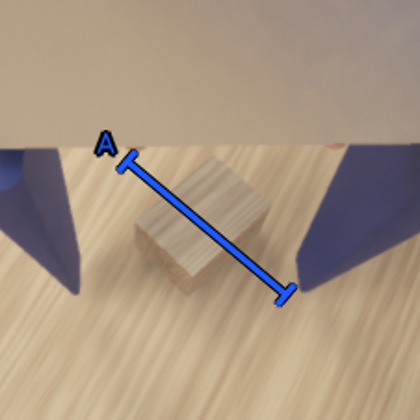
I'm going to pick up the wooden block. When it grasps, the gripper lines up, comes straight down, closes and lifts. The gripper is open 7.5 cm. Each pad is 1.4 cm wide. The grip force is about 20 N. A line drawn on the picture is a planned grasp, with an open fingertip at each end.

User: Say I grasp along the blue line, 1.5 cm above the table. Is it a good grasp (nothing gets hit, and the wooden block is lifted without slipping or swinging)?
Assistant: Yes.
